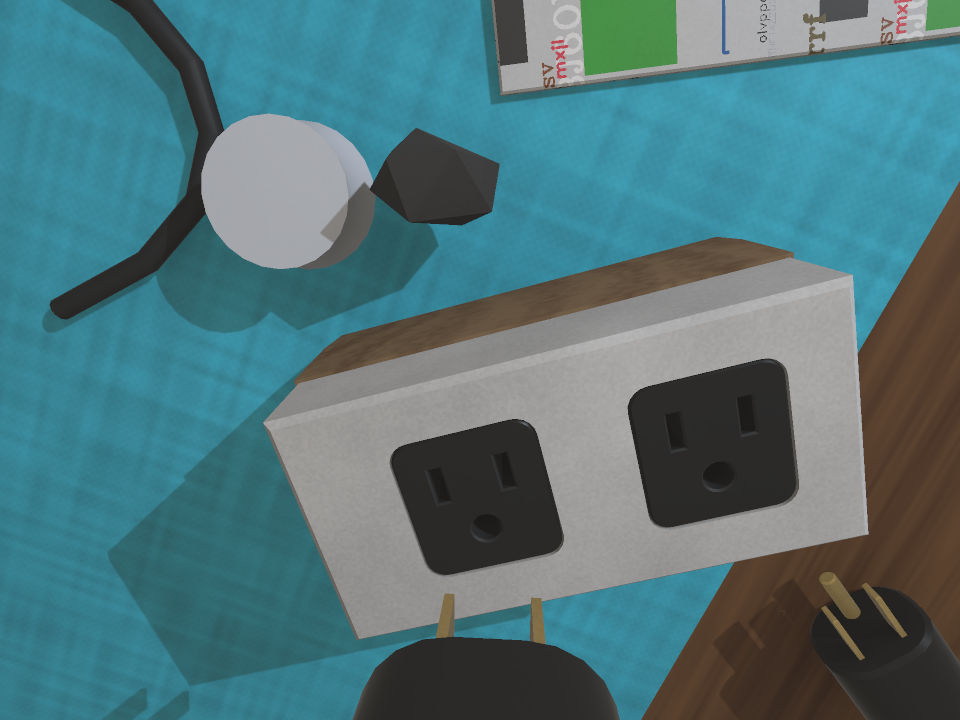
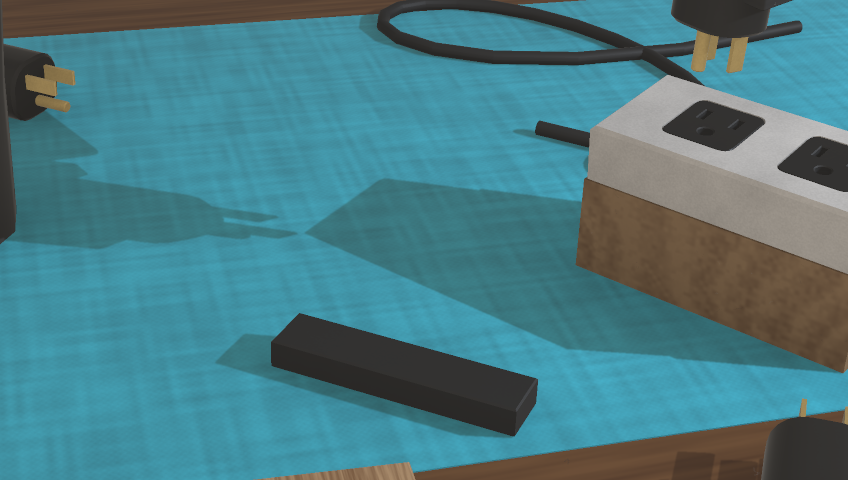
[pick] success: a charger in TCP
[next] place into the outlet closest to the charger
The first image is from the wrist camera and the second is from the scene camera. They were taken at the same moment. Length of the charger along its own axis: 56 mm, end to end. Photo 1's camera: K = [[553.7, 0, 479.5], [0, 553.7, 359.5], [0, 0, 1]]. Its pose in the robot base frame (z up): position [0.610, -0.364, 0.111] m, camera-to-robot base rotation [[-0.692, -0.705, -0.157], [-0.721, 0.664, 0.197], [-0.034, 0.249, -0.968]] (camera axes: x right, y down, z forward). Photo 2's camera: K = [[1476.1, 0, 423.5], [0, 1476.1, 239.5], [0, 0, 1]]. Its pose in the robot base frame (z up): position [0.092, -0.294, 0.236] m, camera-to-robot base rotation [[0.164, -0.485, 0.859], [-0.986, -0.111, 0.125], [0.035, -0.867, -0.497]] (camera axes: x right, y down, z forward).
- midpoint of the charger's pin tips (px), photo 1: (491, 644)
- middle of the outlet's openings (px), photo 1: (478, 502)
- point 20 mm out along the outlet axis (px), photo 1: (476, 575)
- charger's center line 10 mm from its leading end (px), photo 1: (489, 695)
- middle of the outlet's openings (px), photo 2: (713, 124)
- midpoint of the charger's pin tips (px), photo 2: (709, 67)
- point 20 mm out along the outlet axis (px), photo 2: (719, 73)
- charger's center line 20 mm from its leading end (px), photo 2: (719, 11)
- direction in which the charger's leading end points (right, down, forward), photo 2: [-0.09, 0.89, 0.44]
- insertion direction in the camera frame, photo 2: [0.01, 0.84, 0.55]
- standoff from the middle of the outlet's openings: 0.026 m
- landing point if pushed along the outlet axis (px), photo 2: (702, 134)
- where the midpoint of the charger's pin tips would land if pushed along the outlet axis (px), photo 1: (491, 538)
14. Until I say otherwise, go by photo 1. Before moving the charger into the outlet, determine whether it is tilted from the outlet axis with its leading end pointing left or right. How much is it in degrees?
right, 2 deg
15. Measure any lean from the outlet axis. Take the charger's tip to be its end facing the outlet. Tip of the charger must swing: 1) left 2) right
1
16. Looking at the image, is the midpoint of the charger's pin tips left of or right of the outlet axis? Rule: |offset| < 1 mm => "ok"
right
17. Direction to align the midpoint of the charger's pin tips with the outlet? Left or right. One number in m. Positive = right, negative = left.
-0.002
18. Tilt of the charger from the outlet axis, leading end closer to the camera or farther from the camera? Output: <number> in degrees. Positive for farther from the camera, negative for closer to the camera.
9
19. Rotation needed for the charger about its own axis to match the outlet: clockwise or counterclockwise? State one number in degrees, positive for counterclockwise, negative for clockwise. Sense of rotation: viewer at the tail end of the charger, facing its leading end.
16
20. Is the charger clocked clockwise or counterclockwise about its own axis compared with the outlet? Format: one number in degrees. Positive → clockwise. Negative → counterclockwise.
16
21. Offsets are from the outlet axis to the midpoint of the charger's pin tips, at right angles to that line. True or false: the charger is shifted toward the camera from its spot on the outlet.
False
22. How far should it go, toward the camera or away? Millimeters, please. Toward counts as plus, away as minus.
+8 mm
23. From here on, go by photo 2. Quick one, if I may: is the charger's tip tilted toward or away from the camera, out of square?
Toward
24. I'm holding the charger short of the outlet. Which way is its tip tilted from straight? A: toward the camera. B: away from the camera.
A
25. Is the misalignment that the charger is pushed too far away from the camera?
No
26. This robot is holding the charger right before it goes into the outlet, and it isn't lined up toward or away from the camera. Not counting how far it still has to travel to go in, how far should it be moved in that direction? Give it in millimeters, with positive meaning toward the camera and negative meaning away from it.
-8 mm
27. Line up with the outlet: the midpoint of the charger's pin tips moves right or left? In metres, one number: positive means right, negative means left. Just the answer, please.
0.003
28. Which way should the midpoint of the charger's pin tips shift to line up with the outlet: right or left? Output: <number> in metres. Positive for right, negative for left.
0.003
